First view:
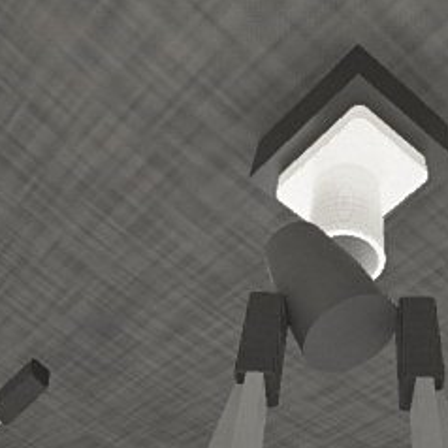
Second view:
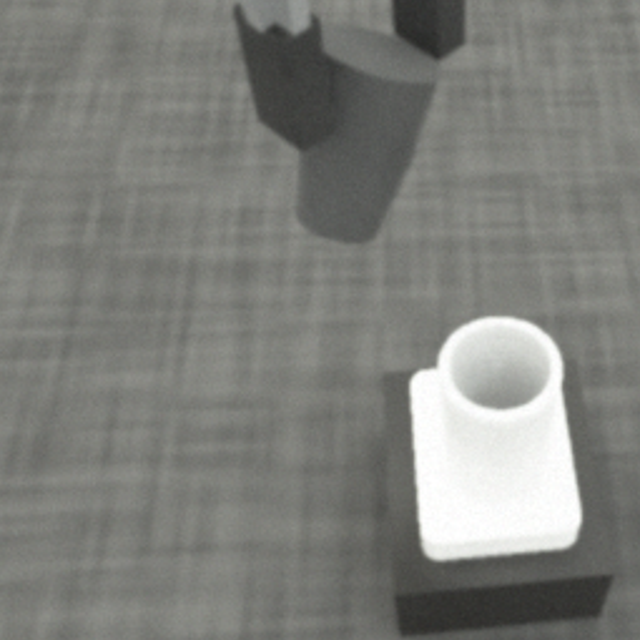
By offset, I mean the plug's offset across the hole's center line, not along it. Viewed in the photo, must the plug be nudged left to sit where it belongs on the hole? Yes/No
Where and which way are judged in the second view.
No
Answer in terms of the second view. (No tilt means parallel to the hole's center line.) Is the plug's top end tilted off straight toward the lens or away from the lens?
Away from the lens, 20 degrees.
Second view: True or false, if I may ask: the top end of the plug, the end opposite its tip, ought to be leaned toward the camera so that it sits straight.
True
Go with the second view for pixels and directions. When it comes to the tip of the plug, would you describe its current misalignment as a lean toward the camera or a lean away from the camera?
Toward
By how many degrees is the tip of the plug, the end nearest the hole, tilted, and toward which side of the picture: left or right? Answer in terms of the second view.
18° to the left
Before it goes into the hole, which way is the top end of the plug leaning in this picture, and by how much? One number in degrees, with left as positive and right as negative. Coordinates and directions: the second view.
-18°
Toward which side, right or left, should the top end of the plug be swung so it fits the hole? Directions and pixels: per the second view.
left
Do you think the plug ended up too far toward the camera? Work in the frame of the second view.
No
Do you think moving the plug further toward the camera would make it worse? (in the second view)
No
